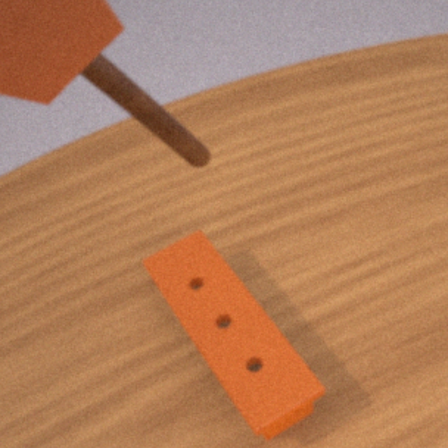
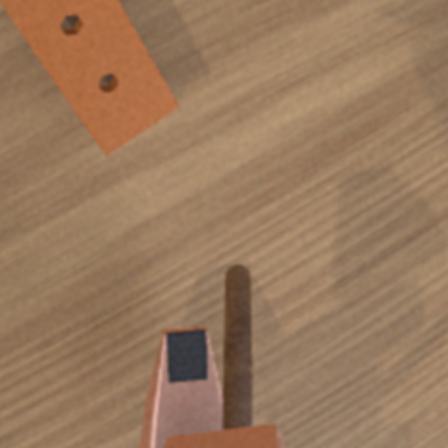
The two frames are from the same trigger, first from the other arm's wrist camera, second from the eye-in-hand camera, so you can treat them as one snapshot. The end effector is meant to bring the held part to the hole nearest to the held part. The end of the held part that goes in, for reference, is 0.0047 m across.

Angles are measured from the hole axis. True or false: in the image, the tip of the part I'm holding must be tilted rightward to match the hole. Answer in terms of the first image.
False
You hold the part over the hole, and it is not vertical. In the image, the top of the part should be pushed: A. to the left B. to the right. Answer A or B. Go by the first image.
B
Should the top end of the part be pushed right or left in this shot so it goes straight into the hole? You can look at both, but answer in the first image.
Right.
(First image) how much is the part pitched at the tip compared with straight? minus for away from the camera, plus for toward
-7°
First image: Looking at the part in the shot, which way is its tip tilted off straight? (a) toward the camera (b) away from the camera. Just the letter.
b
